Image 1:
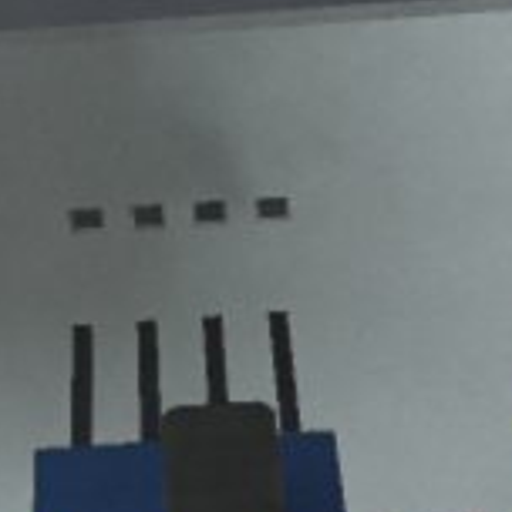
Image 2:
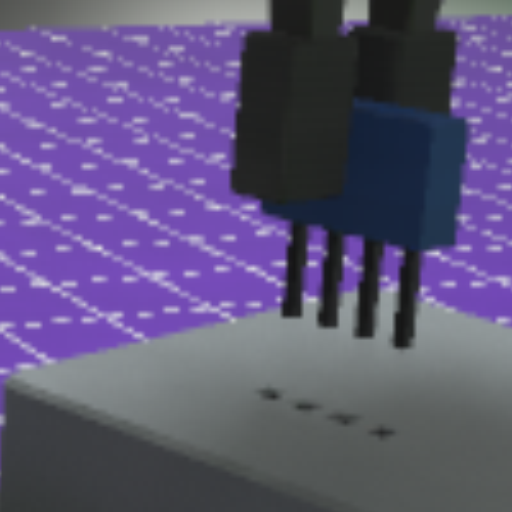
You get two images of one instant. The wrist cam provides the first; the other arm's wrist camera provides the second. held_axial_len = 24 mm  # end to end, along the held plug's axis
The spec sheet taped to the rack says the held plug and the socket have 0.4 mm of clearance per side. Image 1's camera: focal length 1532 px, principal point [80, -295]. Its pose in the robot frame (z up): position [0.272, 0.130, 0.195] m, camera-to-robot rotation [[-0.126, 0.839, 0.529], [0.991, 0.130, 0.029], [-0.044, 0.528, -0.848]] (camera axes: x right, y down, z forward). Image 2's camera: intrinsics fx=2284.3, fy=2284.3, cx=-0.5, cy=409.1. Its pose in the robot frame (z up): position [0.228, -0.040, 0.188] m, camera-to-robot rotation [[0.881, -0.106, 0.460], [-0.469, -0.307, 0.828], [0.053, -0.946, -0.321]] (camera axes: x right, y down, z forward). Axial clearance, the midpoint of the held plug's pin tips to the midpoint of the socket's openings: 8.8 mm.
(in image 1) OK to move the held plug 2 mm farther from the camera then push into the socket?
Not yet. That move goes the wrong way. Swing the held plug's back end 2.0° left, pivoting on its leading end. Shift the held plug 2 mm closer to the camera. Then guide it straight in.
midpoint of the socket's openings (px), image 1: [178, 215]
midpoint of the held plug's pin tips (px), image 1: [180, 323]
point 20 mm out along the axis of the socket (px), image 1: [181, 442]
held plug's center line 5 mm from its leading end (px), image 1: [183, 382]
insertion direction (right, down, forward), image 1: [0.04, -0.53, 0.85]
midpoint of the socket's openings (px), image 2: [324, 411]
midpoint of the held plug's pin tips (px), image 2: [345, 331]
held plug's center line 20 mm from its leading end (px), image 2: [364, 146]
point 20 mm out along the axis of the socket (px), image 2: [342, 232]
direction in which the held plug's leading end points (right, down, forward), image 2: [-0.06, 0.96, 0.27]
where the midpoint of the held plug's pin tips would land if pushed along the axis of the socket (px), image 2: [337, 408]
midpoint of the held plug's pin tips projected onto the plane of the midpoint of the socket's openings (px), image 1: [178, 232]
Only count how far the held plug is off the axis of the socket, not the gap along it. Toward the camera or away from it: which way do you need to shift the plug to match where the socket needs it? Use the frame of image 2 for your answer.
Toward
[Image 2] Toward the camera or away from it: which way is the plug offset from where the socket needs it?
Away
